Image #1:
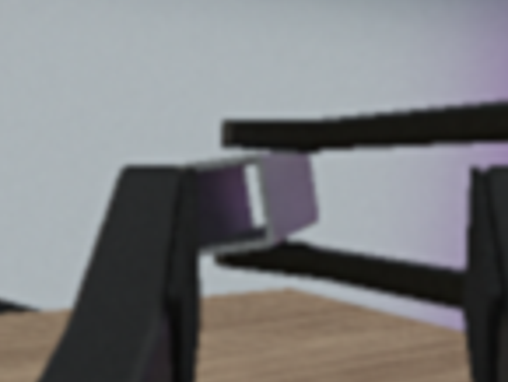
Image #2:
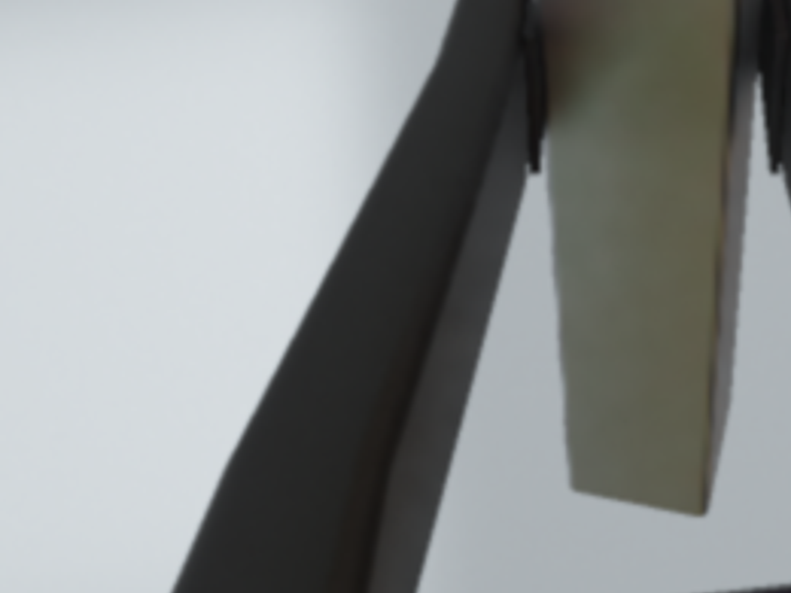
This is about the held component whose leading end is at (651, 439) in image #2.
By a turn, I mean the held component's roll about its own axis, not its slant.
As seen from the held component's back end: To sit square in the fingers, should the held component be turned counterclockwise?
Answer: yes
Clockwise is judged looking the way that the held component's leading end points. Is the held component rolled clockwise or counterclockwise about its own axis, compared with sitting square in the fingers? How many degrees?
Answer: 12° clockwise
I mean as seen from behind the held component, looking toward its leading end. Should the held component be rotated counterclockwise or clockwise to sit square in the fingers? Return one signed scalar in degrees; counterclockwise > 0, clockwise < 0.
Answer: 12
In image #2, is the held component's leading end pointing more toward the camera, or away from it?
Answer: away
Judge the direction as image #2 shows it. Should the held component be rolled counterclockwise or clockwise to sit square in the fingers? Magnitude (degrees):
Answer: 12° counterclockwise
